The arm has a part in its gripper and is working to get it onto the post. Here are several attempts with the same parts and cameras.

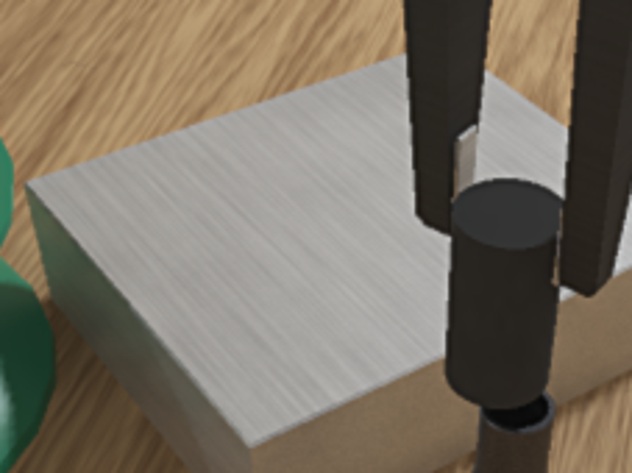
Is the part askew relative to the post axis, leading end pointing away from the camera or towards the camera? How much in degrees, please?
0°

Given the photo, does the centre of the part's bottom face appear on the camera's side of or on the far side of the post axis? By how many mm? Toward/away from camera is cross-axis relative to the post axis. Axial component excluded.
Far side, 1.5 mm
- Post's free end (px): [517, 405]

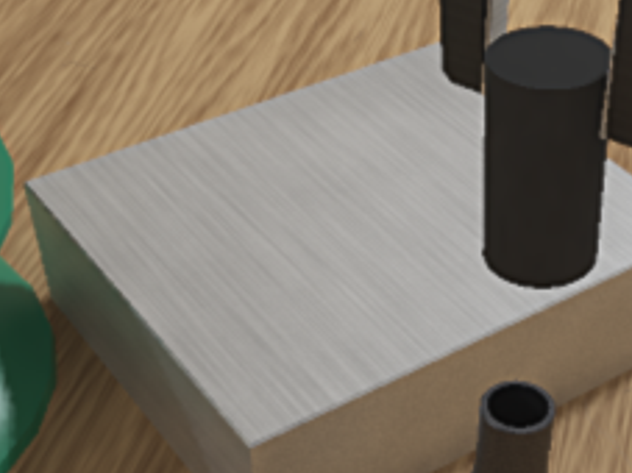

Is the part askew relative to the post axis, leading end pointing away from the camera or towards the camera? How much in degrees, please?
Towards, 1°

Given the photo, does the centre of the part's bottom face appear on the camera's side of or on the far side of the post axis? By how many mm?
Far side, 1.5 mm
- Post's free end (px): [517, 405]

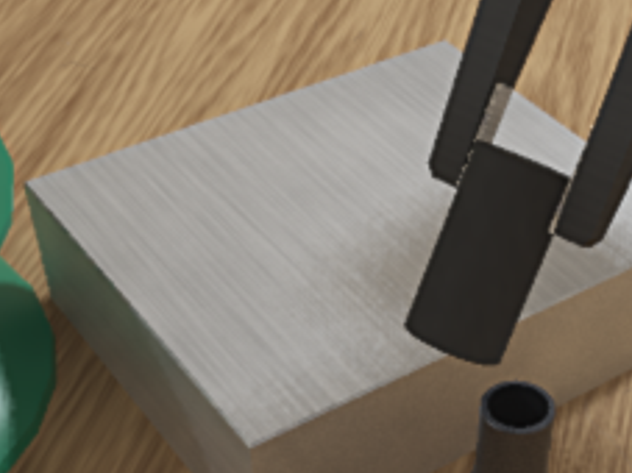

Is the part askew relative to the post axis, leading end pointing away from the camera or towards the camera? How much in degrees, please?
Towards, 30°

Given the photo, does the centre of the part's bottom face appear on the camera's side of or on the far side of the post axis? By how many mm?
Far side, 6.0 mm
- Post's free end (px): [517, 405]

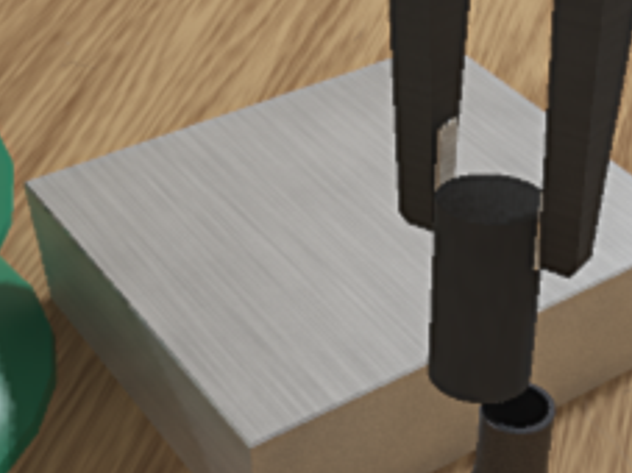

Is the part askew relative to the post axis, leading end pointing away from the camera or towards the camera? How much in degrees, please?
Towards, 9°

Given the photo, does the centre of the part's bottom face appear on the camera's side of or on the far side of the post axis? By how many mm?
Far side, 3.2 mm
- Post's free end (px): [517, 405]

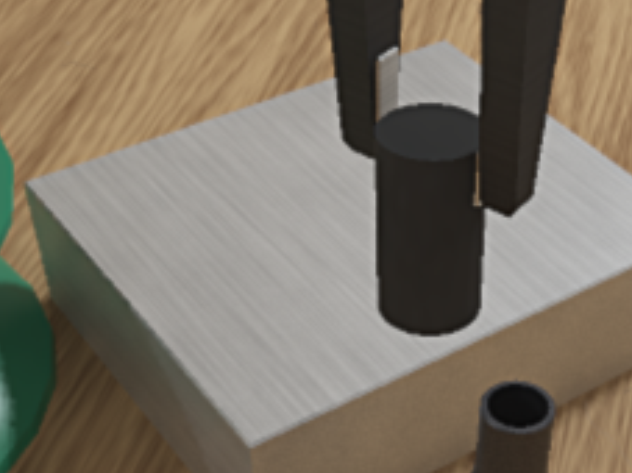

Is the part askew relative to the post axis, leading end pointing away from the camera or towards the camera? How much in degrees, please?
Towards, 4°

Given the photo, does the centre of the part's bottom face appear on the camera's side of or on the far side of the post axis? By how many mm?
Far side, 10.4 mm
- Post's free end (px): [517, 405]
